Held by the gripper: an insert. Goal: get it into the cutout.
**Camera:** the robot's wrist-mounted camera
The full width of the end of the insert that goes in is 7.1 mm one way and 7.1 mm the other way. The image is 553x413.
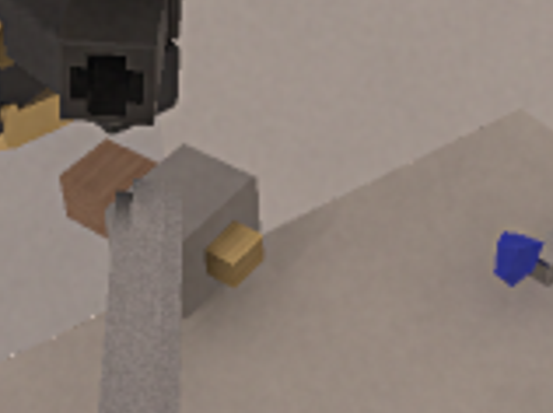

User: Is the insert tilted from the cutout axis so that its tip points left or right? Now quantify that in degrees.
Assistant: left, 4°
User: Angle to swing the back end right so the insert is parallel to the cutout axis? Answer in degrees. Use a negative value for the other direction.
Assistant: -4
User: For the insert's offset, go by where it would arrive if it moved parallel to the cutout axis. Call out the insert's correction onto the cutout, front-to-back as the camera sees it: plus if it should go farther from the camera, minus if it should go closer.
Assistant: -9 mm
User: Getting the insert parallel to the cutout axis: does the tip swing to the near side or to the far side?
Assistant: far side
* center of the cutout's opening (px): (106, 85)
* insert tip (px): (148, 201)
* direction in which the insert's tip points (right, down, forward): [0.03, -0.60, 0.80]
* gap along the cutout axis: 0.8 cm
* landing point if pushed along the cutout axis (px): (154, 158)
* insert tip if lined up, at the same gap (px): (97, 126)
